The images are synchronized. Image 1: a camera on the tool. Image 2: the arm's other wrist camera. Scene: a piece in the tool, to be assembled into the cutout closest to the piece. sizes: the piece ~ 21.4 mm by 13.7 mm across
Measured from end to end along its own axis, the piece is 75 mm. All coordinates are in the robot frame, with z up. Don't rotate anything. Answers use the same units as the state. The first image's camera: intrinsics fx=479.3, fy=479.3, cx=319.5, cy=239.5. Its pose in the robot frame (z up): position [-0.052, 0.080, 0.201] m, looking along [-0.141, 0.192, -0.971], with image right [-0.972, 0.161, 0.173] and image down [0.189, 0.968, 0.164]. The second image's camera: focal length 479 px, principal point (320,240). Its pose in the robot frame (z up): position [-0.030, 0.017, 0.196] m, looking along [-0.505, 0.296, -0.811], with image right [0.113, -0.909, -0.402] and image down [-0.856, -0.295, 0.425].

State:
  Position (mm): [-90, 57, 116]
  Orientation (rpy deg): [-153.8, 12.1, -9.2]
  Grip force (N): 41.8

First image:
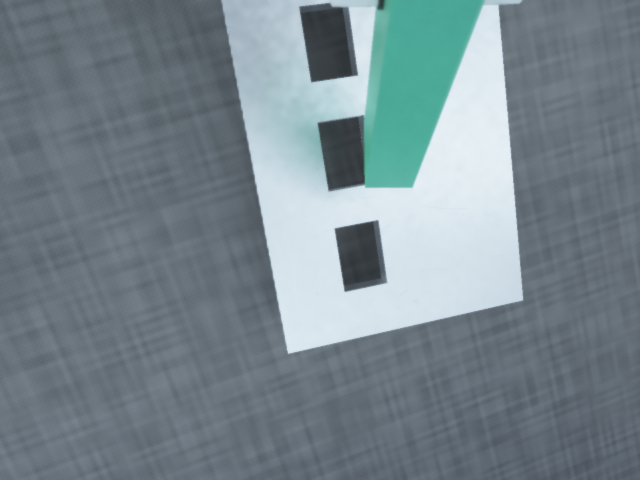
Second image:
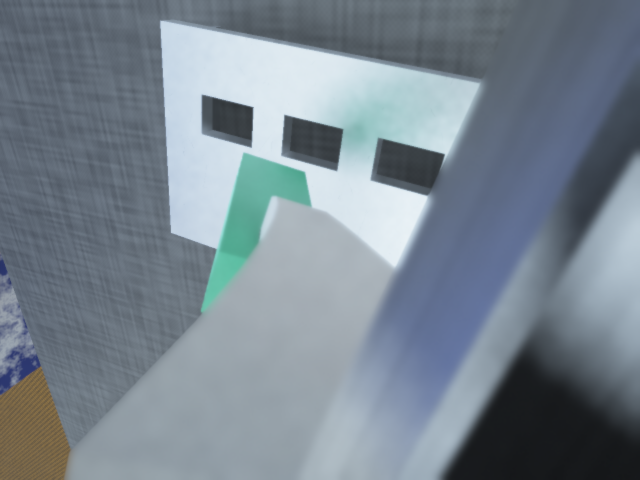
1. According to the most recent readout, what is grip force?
41.8 N
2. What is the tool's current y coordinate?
57 mm
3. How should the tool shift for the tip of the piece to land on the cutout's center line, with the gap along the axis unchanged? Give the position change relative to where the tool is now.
[6, -1, 0]
